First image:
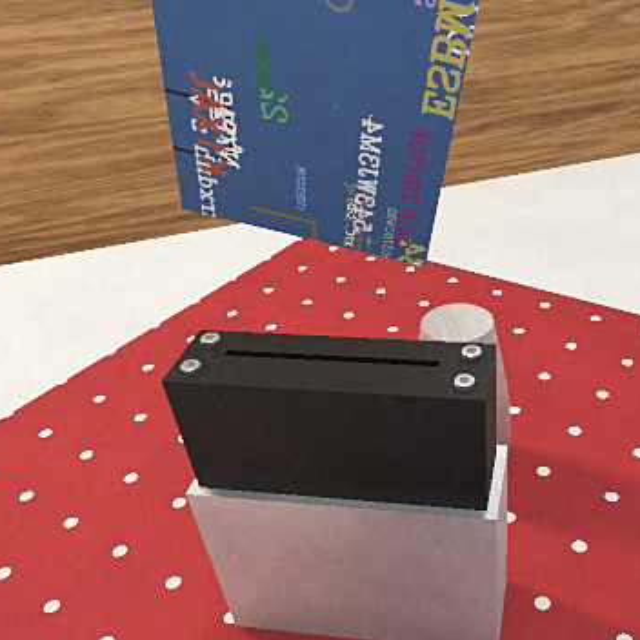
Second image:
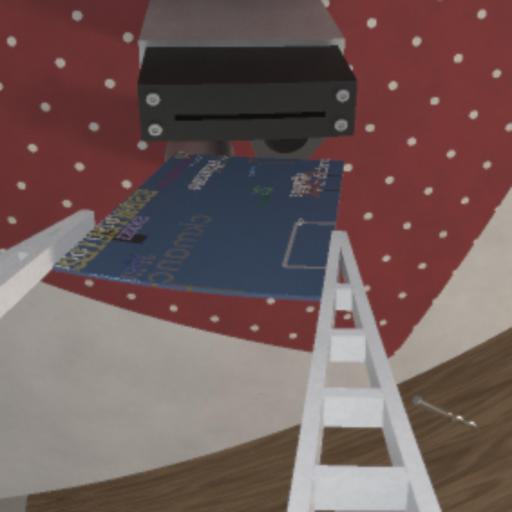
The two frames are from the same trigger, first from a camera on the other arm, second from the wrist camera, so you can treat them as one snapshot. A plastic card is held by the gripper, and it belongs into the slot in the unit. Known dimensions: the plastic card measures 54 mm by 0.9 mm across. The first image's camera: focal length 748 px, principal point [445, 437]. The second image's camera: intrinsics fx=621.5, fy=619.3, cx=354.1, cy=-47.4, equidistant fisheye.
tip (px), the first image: [305, 237]
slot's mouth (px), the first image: [330, 358]
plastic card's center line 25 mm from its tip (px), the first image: [307, 138]
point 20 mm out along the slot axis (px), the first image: [317, 286]
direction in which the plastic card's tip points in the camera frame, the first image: [-0.17, 0.54, 0.82]
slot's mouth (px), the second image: [250, 116]
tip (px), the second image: [258, 158]
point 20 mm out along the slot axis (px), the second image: [255, 143]
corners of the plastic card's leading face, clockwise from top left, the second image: [180, 152], [339, 160], [339, 162], [180, 154]
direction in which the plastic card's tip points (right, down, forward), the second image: [0.02, 0.03, 1.00]
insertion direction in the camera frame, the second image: [-0.23, -0.22, 0.95]
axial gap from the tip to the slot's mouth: 33 mm
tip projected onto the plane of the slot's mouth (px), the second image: [250, 110]
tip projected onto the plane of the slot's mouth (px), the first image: [328, 363]
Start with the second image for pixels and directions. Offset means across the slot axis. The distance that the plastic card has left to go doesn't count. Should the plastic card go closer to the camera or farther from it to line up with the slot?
Farther
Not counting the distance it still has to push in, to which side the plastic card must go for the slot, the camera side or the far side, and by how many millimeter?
To the far side, 2 mm.
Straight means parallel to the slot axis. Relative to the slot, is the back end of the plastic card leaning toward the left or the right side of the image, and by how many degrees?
Toward the left side, 13 degrees
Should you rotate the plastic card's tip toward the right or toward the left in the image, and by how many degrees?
Toward the left, 13°
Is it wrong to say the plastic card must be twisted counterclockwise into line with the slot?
Yes
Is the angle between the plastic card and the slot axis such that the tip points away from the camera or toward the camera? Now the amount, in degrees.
16° away
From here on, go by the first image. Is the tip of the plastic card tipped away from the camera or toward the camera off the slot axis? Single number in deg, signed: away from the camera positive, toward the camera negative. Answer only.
19
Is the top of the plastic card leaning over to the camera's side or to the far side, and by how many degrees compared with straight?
To the camera's side, 19 degrees.
